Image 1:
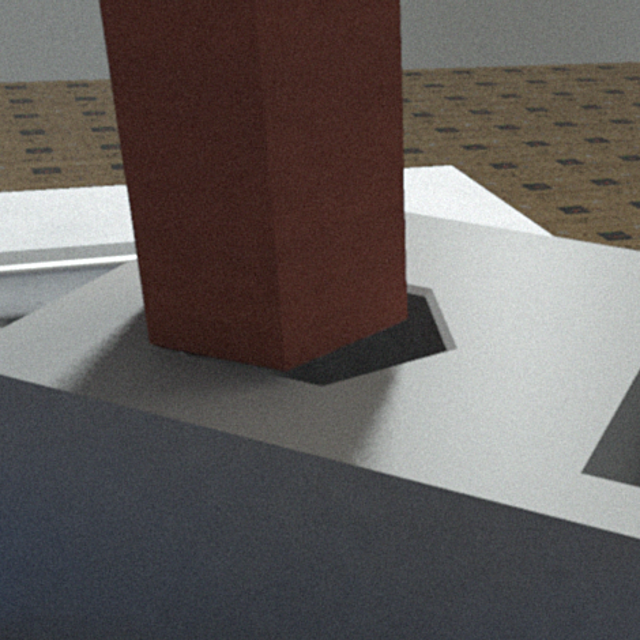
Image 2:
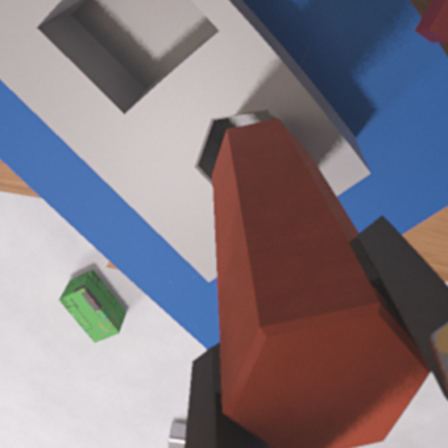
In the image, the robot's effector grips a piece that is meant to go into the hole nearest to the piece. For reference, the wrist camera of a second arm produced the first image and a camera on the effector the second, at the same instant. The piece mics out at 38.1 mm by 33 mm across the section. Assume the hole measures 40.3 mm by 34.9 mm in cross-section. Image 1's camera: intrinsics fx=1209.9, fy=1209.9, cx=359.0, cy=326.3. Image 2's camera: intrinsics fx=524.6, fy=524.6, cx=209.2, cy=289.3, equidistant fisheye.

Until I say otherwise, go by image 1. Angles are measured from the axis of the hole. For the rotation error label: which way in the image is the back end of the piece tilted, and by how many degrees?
Left, 5°
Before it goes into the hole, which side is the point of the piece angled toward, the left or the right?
It's angled toward the right.
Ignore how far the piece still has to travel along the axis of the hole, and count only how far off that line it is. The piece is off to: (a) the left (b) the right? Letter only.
a
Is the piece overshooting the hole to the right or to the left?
left
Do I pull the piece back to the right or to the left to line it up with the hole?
right
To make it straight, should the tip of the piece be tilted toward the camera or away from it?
The tip should be tilted 7° toward the camera.
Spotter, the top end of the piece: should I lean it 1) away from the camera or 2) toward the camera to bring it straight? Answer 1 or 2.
1
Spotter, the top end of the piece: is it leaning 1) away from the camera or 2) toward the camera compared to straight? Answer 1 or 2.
2
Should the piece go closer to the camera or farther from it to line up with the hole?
Farther
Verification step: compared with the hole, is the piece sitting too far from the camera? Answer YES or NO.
NO
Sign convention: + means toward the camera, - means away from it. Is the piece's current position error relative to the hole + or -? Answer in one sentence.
The error is +.
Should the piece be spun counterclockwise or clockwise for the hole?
Clockwise
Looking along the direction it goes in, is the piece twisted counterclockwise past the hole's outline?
Yes.
